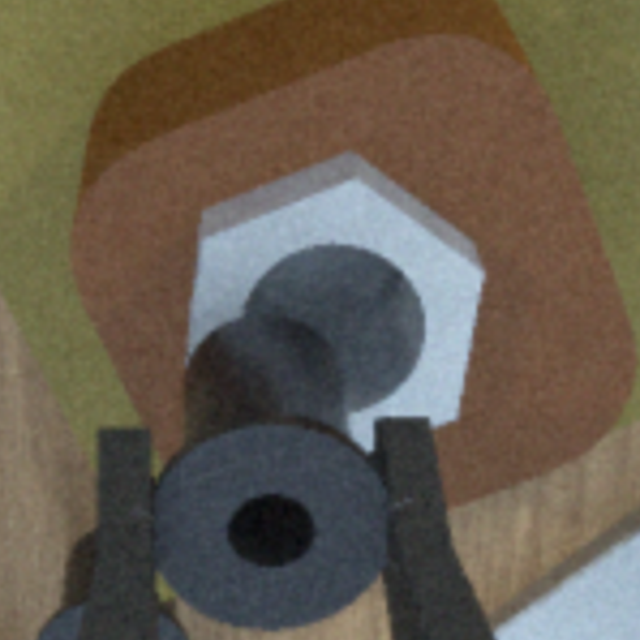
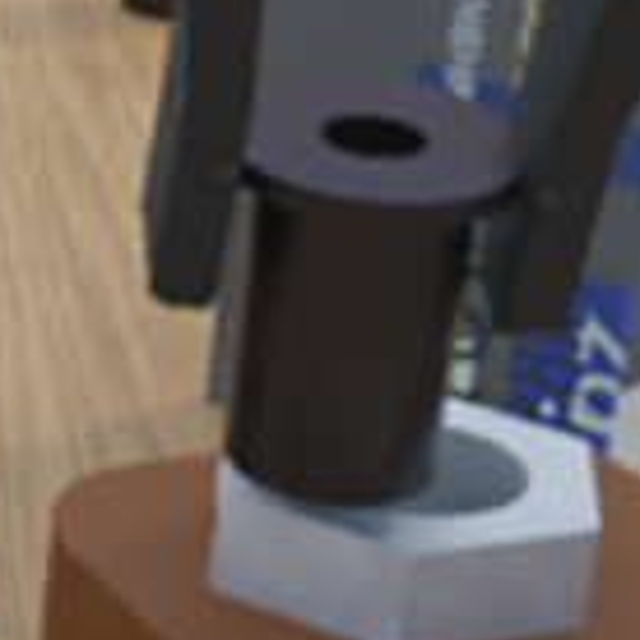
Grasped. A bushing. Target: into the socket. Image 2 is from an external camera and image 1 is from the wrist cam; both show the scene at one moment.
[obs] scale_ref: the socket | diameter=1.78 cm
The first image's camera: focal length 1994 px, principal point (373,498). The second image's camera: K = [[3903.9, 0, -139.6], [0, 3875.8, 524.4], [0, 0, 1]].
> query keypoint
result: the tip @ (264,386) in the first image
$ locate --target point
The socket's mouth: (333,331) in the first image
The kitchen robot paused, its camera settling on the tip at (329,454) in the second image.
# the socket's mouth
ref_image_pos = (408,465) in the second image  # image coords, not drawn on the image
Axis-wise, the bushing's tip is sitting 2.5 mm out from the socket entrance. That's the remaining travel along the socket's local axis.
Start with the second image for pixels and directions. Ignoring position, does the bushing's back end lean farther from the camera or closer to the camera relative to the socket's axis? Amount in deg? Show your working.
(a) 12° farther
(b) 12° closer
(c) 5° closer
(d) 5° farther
If it were straight, the bushing would be seen about 67° from end-on
It's seen about 62° from end-on
Its back end leans 67 - 62 = 5° closer to the camera, so its tip points farther from the camera
=> c
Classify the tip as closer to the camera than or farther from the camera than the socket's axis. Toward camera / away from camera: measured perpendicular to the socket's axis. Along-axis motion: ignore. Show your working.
The second image: tip at (329,454), socket at (408,465)
The first image: tip at (264,386), socket at (333,331)
Let g be the gap along the axis, d the offset away from the second image's camera, and s the offset to the right in the second image
s ≈ -5.7 mm
In the second image it looks 0.0 mm out along the axis: 0.92 g + 0.4 d = 0.0
In the first image it looks 4.2 mm out along the axis: 0.39 g - 0.87 d + 0.3 s = 4.2
Solving: g = 2.5 mm, d = -5.7 mm
=> closer
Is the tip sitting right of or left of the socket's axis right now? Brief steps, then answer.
Tip at (329,454), socket at (408,465)
Gap along the axis ≈ 2.5 mm
Pushed straight in, it lands at (325,486)
Its miss has a component of 79.6 px left
Scale that way ≈ 14.07 px/mm
Offset = 79.6 / 14.07 = 5.7 mm
=> left
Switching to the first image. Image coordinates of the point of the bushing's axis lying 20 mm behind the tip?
(270,500)
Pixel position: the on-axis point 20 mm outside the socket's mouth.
(346,422)
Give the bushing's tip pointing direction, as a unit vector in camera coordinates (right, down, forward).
[-0.07, -0.54, 0.84]
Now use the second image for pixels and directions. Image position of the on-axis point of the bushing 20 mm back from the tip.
(364,200)
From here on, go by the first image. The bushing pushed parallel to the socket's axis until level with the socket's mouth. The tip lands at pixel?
(263,375)
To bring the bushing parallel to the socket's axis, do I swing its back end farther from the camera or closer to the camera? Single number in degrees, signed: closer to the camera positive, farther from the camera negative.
5
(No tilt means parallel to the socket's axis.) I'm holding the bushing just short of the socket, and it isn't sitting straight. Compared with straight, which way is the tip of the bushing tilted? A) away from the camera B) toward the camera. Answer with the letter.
B
